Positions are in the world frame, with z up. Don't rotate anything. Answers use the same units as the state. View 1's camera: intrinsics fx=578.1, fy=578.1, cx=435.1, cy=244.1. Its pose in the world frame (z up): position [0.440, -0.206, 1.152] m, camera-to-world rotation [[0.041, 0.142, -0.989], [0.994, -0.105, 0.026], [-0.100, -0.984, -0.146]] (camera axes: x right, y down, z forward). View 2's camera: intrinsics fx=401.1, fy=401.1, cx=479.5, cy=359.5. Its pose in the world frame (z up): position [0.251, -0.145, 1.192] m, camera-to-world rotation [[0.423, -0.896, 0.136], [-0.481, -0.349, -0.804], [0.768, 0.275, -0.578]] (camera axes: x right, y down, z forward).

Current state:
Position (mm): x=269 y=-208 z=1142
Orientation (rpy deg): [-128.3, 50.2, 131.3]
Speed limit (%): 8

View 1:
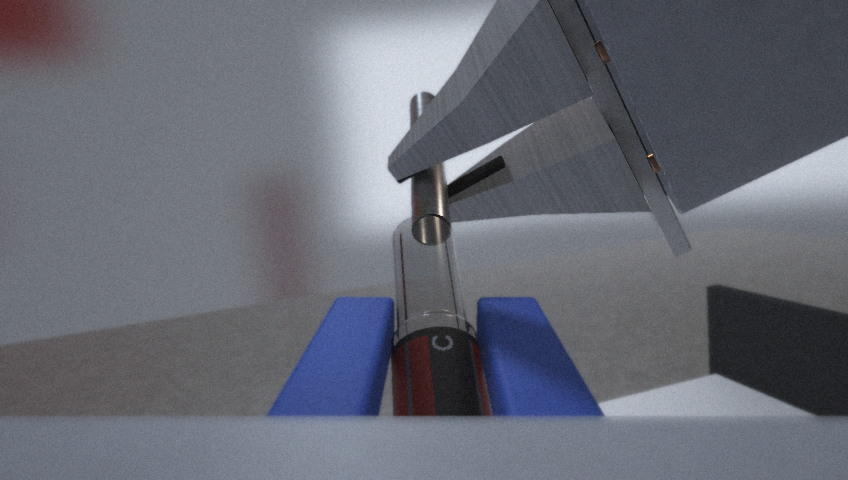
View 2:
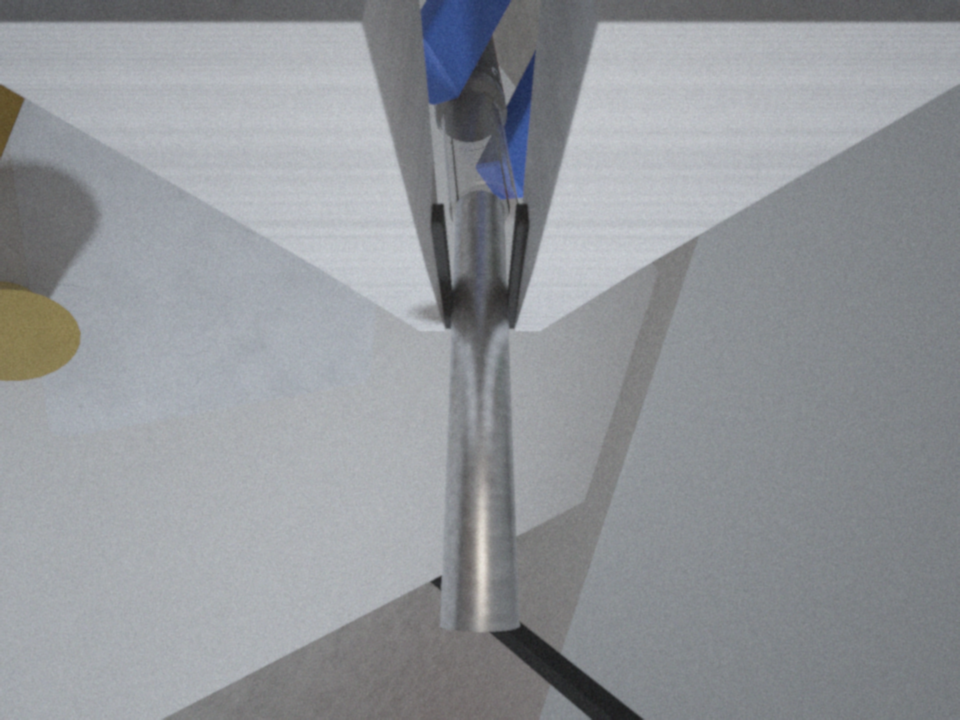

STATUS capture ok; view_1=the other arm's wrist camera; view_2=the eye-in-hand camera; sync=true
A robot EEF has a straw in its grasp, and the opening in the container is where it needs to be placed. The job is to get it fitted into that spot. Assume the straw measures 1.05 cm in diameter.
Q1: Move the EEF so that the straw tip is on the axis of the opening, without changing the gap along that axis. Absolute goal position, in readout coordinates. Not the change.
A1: x=269 y=-211 z=1142
